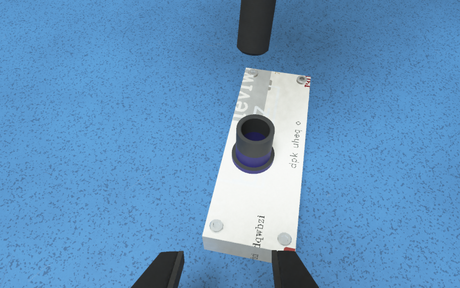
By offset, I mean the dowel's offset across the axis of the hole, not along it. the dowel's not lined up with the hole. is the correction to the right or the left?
to the right

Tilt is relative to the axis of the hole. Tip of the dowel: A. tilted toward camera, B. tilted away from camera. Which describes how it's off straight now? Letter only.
A

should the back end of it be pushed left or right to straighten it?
left

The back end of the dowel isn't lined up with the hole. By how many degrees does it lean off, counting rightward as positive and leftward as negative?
+3°
